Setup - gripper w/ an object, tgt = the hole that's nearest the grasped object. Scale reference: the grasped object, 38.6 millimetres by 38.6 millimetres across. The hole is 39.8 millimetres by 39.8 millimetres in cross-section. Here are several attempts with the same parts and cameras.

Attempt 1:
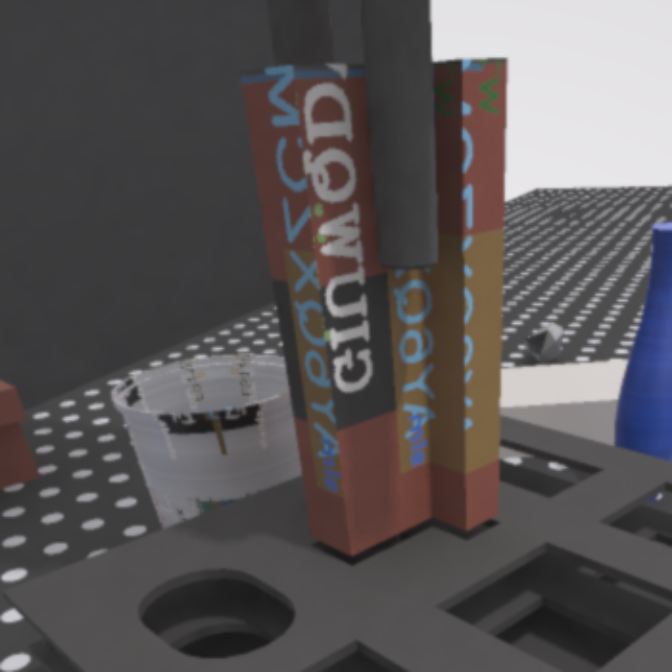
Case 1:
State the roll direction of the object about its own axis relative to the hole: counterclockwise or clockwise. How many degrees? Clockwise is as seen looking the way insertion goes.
0°
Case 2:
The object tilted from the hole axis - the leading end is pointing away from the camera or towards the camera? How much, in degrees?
0°
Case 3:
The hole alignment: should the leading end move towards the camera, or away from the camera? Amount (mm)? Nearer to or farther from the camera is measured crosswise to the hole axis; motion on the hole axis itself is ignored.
0 mm
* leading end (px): [390, 518]
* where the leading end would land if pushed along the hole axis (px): [391, 526]

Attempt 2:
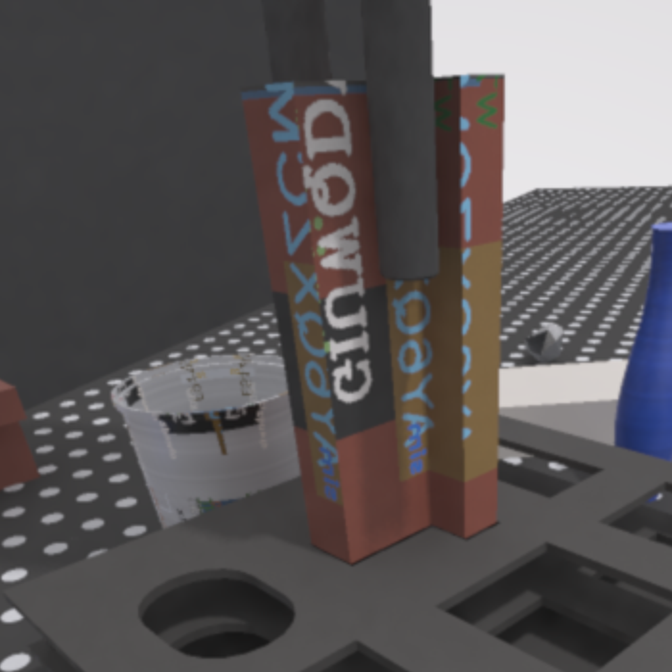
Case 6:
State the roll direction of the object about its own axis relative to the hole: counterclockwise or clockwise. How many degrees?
0°
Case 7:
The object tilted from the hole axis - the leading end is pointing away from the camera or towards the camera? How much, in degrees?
0°
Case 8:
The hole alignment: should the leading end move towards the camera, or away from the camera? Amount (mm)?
0 mm
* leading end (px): [389, 525]
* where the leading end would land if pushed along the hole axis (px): [389, 526]

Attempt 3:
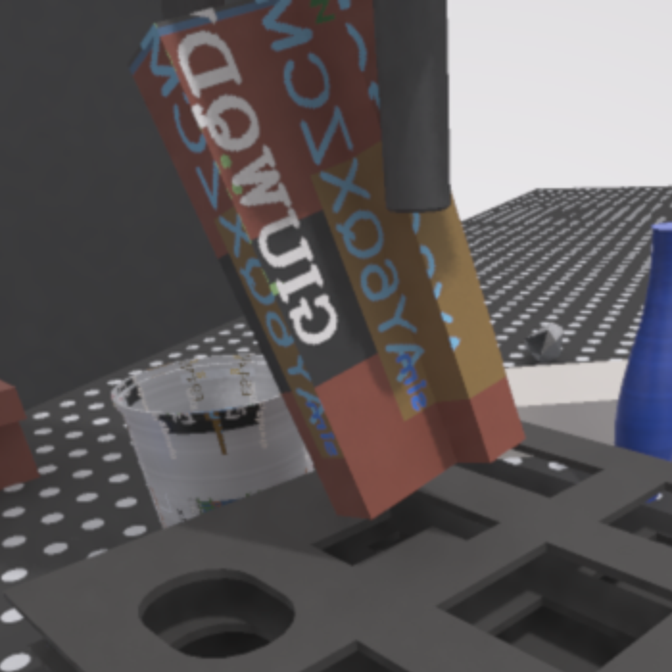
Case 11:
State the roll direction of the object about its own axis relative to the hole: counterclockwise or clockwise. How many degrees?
clockwise, 3°
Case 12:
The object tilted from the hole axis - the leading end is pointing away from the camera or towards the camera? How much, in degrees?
towards, 6°
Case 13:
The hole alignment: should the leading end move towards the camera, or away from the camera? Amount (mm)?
away, 5 mm
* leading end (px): [414, 477]
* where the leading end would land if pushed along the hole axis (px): [417, 533]

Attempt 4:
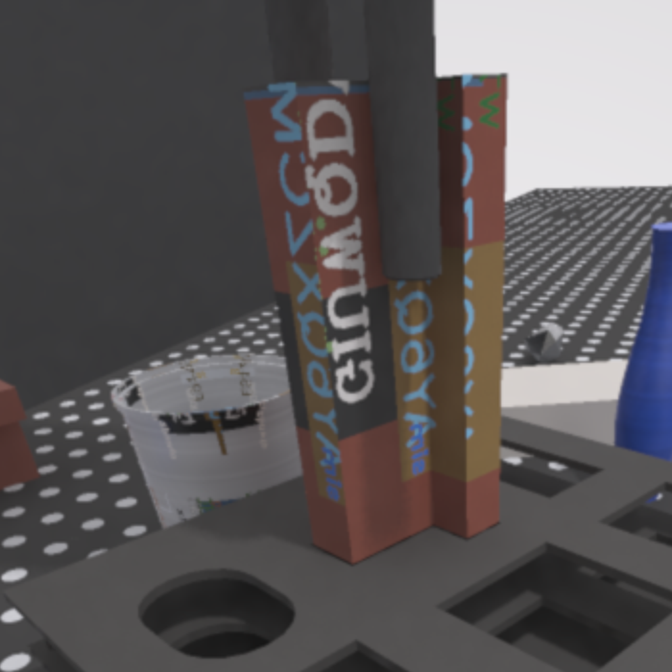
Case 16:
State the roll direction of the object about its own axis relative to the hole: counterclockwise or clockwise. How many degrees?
0°
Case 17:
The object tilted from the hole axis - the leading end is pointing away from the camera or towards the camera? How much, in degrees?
0°
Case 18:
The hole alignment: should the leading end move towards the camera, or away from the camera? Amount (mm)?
0 mm
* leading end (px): [391, 525]
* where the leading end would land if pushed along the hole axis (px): [391, 526]

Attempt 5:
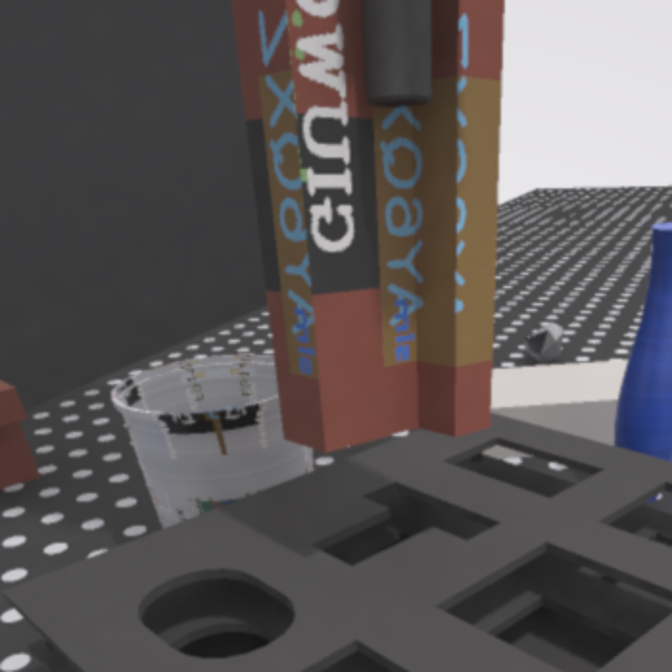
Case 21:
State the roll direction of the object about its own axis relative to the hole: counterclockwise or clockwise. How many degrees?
0°
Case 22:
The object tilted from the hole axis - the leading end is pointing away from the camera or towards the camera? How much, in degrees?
towards, 5°
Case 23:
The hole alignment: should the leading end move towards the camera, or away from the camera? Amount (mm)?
away, 2 mm
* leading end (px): [371, 428]
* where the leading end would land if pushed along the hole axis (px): [381, 531]

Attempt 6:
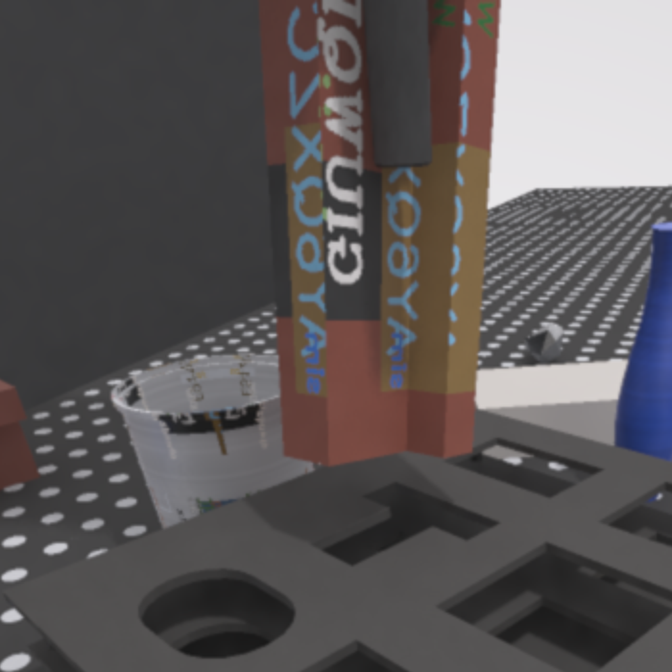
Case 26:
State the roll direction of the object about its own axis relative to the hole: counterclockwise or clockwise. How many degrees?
counterclockwise, 7°
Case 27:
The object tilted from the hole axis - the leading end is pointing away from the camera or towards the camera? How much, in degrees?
towards, 10°
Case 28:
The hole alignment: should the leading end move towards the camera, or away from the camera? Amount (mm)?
towards, 7 mm
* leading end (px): [363, 450]
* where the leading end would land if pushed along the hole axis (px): [369, 516]

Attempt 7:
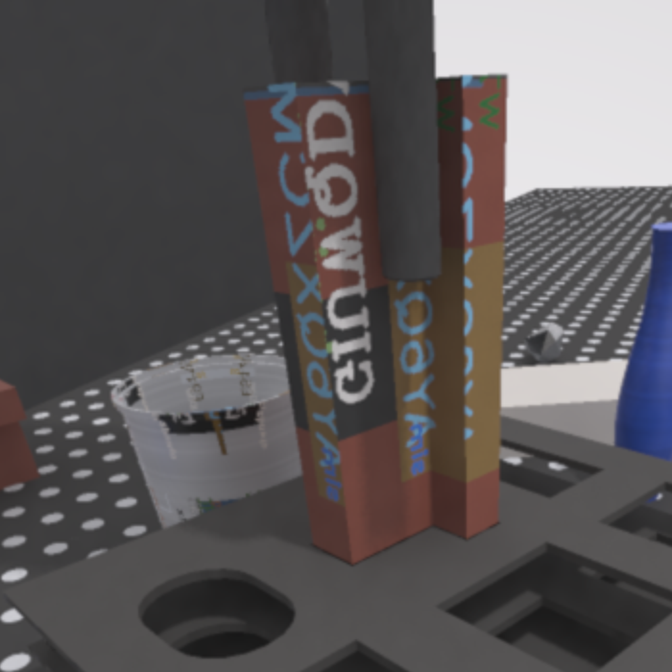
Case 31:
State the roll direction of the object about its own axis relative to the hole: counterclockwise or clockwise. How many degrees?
0°
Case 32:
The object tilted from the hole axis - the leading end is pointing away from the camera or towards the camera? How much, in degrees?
0°
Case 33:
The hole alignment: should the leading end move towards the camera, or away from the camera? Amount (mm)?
0 mm
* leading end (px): [391, 526]
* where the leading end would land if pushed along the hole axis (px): [391, 526]

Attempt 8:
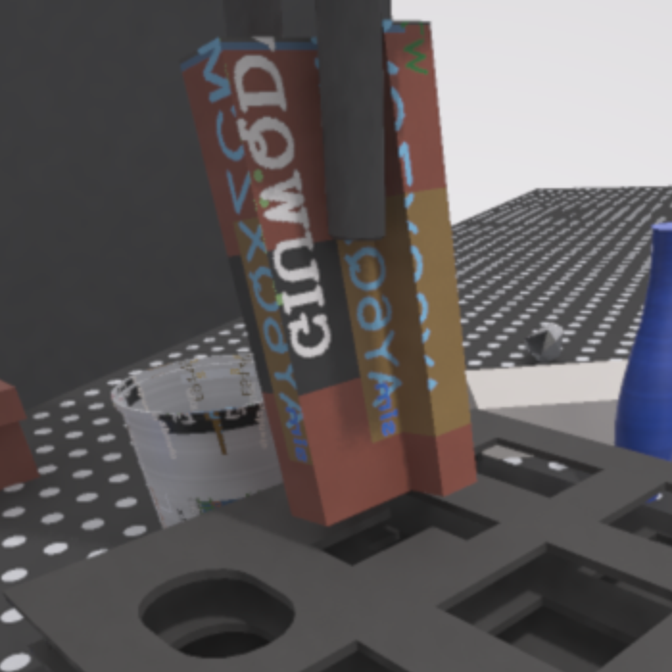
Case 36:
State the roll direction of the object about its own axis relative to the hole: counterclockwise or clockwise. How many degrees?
clockwise, 1°
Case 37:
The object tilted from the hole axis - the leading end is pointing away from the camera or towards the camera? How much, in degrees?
towards, 6°
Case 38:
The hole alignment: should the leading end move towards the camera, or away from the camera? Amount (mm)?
towards, 5 mm
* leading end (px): [370, 494]
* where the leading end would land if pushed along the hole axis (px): [372, 519]
